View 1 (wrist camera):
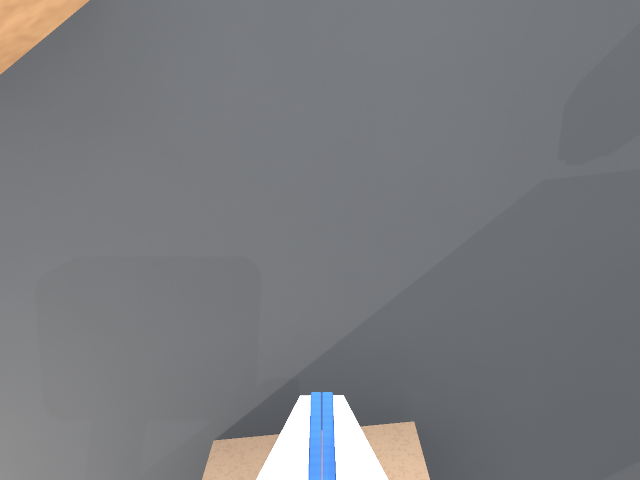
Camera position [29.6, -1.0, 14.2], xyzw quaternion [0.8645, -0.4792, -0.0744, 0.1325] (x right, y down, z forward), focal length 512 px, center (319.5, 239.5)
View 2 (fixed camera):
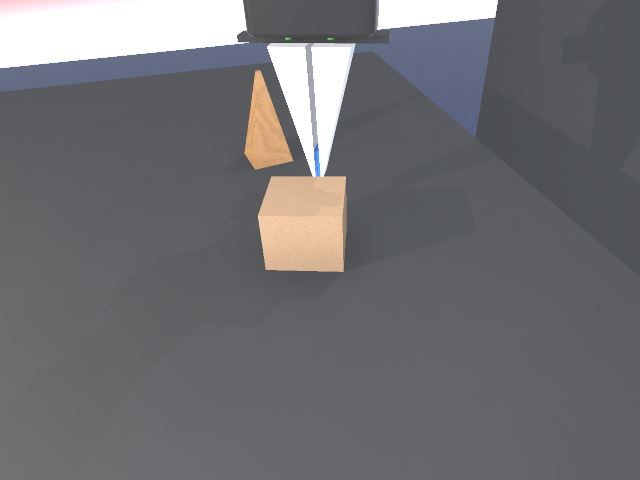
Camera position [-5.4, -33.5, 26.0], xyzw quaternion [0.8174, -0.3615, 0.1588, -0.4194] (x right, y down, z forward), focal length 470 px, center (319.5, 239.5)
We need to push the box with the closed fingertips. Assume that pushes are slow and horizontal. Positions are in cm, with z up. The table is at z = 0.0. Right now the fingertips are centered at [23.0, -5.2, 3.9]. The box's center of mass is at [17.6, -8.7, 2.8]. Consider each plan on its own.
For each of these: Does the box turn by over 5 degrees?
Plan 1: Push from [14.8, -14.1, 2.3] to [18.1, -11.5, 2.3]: Yes.
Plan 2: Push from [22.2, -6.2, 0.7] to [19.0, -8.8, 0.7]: Yes.
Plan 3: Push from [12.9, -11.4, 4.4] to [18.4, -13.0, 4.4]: Yes.
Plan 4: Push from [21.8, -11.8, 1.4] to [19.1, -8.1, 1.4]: Yes.
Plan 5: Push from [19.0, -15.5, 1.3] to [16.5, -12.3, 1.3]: Yes.
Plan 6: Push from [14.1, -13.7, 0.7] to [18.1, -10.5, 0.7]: Yes.
